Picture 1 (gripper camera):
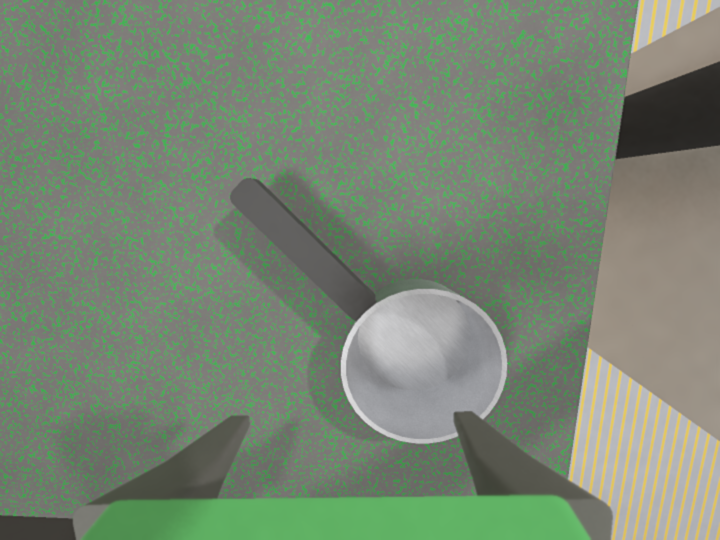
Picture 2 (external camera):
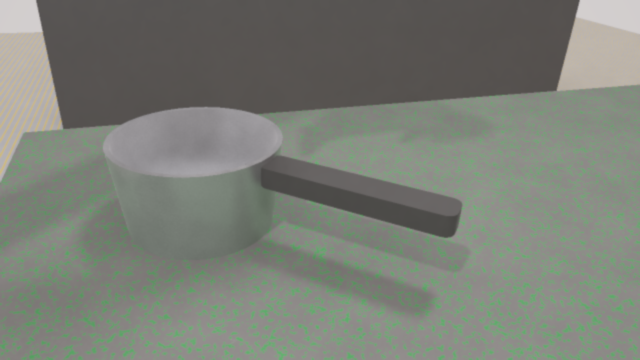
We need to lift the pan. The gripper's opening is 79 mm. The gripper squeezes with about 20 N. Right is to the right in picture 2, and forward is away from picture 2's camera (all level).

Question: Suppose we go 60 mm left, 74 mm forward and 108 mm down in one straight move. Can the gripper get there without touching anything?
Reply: Yes.
